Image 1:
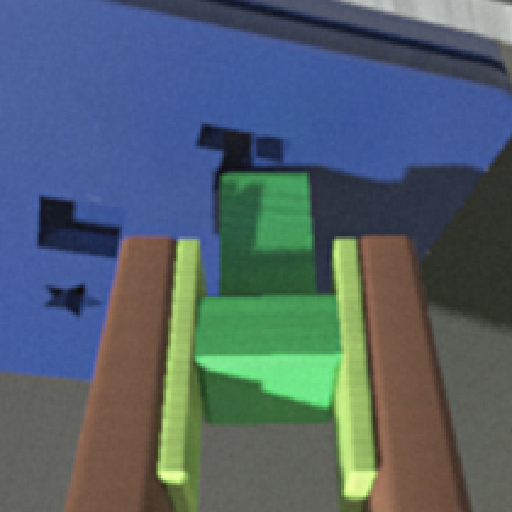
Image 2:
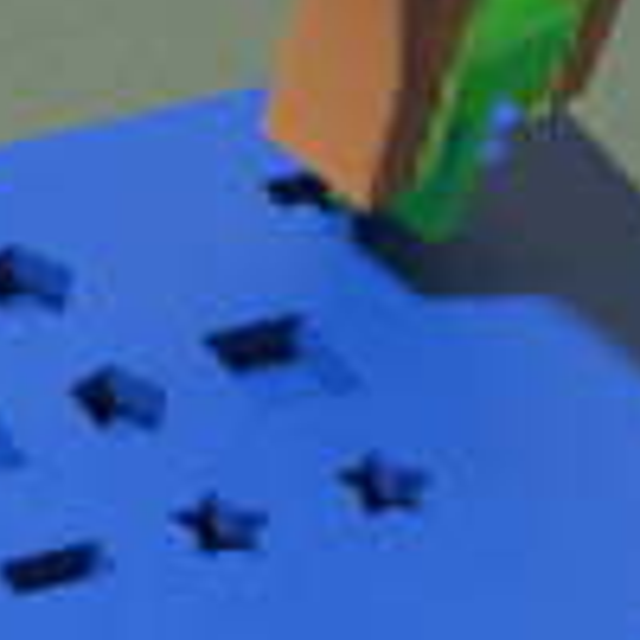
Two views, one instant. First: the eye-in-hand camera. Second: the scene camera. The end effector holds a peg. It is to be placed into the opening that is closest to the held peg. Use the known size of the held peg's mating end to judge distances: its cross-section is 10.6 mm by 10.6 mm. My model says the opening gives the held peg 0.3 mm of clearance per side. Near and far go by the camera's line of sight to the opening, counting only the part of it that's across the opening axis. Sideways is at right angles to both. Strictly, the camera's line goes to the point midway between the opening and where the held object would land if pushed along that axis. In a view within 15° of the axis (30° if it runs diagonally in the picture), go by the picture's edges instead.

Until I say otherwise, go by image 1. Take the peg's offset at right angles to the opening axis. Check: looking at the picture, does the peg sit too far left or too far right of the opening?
Too far right
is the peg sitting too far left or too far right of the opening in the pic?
too far right
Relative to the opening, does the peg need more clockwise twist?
Yes.
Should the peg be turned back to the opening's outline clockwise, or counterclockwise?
clockwise
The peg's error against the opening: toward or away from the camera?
Away
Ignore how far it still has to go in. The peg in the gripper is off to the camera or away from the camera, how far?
Away from the camera, 5.0 mm.
